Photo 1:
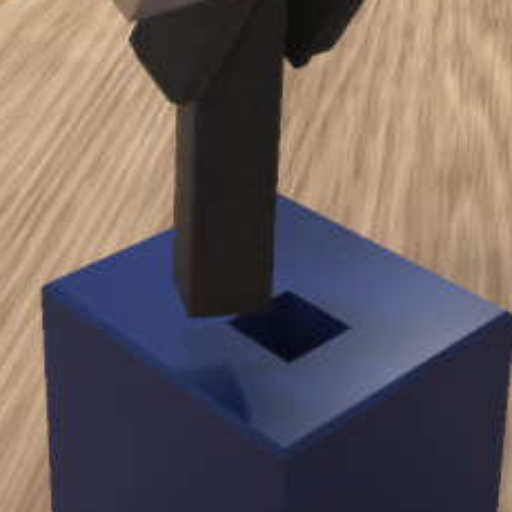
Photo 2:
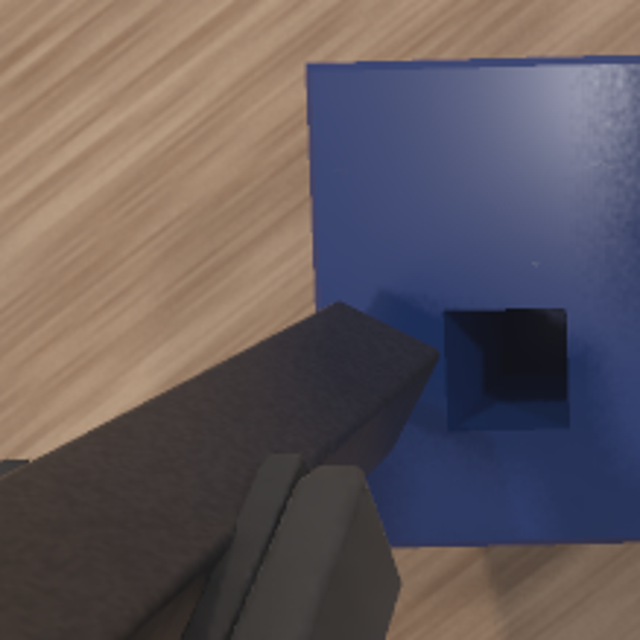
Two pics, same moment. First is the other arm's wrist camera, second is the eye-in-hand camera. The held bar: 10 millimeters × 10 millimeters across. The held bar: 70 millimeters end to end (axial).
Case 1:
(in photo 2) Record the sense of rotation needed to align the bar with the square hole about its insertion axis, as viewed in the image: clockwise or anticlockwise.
anticlockwise

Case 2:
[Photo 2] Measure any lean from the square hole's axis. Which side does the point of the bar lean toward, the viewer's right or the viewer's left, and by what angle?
The viewer's left, 3°

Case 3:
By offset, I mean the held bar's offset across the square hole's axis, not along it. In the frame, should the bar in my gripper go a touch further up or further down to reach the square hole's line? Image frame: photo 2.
down

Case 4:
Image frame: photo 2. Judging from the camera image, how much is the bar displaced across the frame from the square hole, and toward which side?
10 mm toward the left

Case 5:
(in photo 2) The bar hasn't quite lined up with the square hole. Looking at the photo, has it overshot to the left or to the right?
It has overshot to the left.

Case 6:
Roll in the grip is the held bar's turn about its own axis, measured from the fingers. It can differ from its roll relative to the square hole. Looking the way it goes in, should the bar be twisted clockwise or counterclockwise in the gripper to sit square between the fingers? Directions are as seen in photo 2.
It should be twisted counterclockwise in the gripper.
